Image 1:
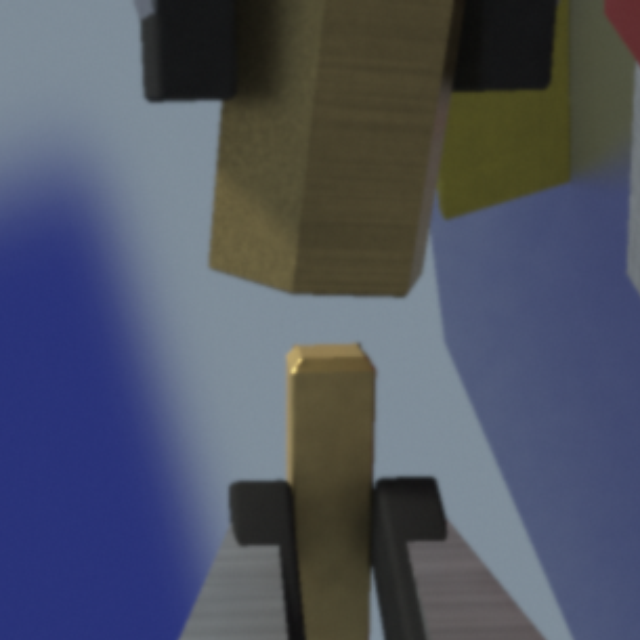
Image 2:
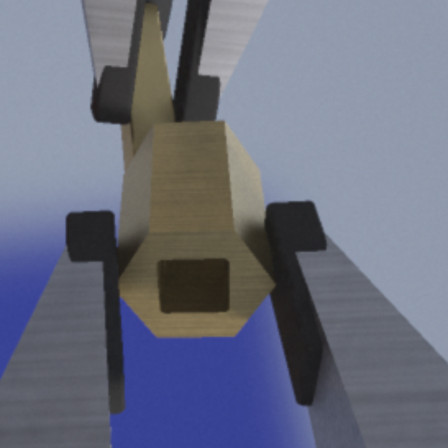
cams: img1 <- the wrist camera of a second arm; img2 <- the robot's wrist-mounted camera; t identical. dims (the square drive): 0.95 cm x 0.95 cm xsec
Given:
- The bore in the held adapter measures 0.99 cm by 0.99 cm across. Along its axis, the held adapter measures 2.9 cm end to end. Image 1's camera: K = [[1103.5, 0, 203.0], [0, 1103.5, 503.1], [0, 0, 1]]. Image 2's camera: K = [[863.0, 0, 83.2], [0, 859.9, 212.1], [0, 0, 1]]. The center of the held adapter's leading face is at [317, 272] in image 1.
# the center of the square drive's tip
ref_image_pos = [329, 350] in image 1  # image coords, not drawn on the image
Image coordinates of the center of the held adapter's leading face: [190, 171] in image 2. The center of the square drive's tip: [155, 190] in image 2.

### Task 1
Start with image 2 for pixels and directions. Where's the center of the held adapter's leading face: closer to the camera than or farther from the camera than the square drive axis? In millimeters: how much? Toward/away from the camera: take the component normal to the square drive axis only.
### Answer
Closer, 11.8 mm
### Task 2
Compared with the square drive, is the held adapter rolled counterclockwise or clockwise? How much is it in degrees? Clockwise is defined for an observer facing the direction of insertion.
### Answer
Counterclockwise, 13.1°
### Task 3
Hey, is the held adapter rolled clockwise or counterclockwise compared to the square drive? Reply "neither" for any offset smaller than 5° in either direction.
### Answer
Counterclockwise
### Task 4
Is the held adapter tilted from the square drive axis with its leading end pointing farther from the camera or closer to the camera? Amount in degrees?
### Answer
Farther, 5.4°
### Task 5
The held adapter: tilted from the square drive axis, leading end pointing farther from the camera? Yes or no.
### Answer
Yes
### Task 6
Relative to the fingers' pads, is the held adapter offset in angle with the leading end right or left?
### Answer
Right
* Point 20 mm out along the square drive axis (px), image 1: [331, 167]
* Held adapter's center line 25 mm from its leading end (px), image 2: [193, 267]
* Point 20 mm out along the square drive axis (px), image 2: [165, 265]
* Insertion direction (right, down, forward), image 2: [-0.01, -0.65, 0.76]
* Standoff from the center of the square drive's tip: 10.8 mm
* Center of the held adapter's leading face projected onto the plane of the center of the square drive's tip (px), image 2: [184, 133]
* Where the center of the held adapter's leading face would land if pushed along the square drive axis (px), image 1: [316, 379]
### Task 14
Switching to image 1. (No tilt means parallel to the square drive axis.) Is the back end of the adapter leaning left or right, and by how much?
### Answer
Right, 6.6°
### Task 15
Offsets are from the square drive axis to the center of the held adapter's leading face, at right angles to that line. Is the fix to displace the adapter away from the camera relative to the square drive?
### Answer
Yes
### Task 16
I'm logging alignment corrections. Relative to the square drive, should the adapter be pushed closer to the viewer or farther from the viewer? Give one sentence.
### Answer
It should be pushed farther from the viewer.
